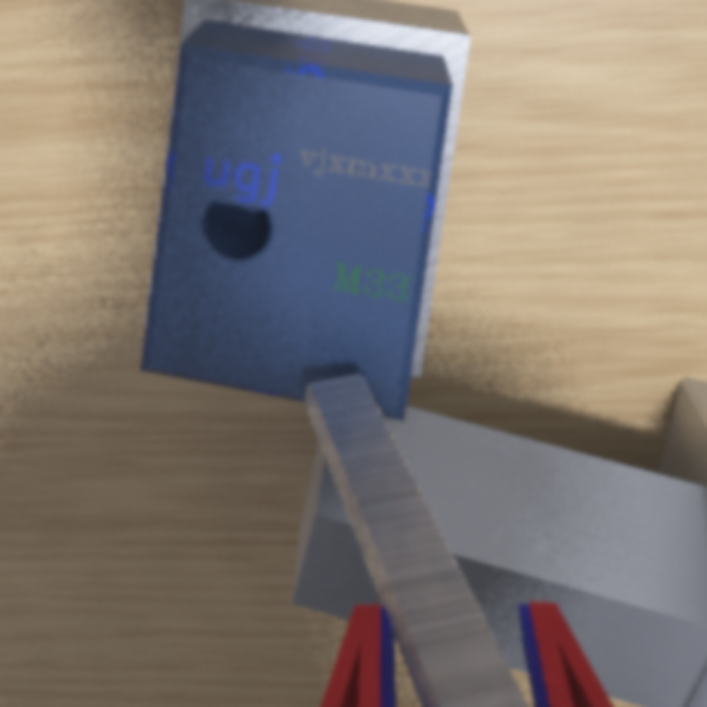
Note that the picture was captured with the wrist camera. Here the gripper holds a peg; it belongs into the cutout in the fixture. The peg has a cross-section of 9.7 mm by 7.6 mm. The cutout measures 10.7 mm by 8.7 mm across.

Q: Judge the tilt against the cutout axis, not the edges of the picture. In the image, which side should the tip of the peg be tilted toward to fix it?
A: Right

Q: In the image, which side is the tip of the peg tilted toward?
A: Left

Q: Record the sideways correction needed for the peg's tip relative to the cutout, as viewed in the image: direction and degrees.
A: Right, 16°

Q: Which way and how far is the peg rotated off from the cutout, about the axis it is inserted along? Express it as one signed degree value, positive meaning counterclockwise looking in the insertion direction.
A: +13°

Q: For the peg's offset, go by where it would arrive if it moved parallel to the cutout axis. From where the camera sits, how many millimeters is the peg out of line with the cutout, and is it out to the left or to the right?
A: 19.9 mm, to the right

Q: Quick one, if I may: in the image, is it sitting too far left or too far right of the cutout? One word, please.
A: right

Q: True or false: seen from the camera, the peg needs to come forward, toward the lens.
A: True

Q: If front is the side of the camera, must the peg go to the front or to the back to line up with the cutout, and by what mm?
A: To the front, 19.4 mm.
